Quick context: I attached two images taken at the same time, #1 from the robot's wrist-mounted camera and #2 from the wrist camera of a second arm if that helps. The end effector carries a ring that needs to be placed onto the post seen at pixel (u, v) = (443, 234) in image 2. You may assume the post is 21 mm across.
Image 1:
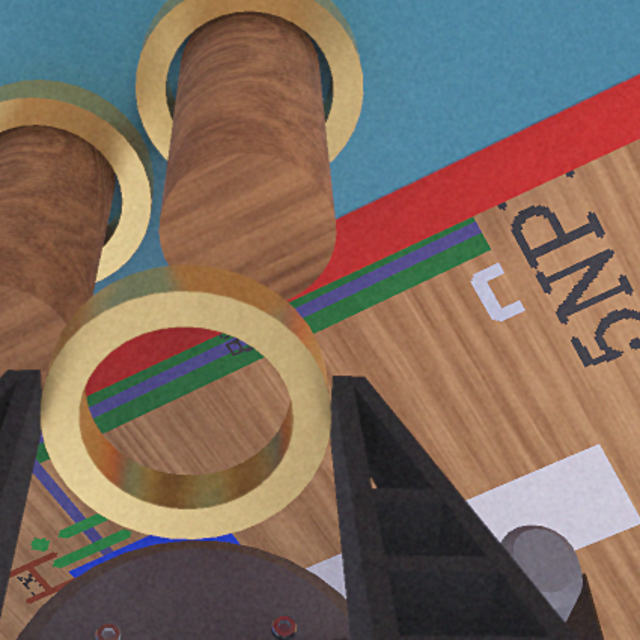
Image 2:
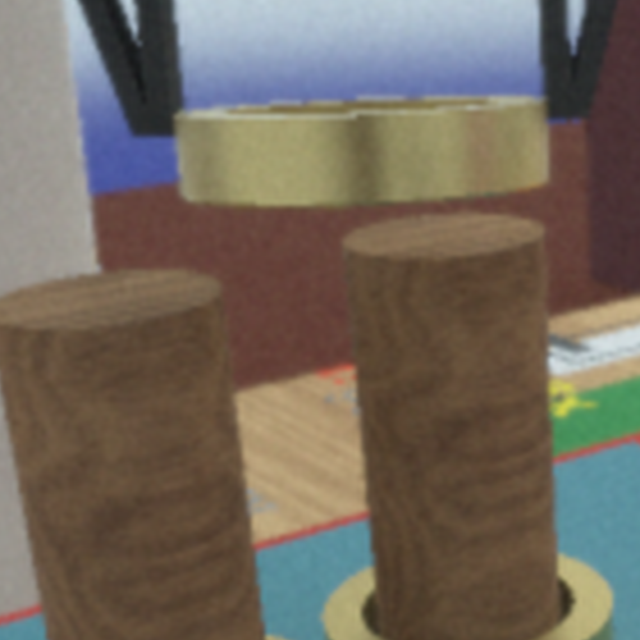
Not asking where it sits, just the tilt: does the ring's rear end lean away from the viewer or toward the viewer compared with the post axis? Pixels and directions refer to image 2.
Away
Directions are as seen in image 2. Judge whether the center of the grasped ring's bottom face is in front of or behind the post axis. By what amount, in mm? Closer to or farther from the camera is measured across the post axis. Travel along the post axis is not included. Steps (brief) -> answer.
Image 2: leading end at (367, 187), post at (443, 234)
Image 1: leading end at (188, 389), post at (247, 233)
Let g be the gap along the axis, d the offset away from image 2's camera, and s the offset to the right in image 2
s ≈ -7.0 mm
In image 2 it looks 4.6 mm out along the axis: 0.98 g + 0.21 d = 4.6
In image 1 it looks 18.8 mm out along the axis: 0.48 g - 0.88 d - 0.01 s = 18.8
Solving: g = 8.3 mm, d = -16.8 mm
Answer: 16.8 mm in front
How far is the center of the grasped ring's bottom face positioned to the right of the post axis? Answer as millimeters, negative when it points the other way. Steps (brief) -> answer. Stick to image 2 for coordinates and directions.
Leading end at (367, 187), post at (443, 234)
Gap along the axis ≈ 8.4 mm
Pushed straight on, it lands at (375, 277)
Its miss has a component of 70.9 px to the left
Scale that way ≈ 10.15 px/mm
Offset = 70.9 / 10.15 = 7.0 mm
Answer: -7.0
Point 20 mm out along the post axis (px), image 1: (246, 324)
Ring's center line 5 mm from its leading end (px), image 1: (187, 411)
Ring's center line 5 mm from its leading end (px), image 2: (363, 131)
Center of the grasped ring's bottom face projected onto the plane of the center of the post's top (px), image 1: (191, 350)
